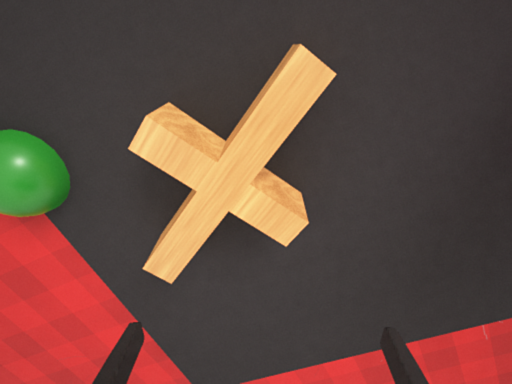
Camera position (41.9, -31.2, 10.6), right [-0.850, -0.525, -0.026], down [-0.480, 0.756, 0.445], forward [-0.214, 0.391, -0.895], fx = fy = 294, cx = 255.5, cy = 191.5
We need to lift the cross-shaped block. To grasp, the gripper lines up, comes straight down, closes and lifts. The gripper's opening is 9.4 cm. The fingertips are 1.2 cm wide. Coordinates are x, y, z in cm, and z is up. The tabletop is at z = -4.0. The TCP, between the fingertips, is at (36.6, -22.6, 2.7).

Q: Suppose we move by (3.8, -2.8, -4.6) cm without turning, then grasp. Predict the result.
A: It's held firmly, and lifts cleanly.
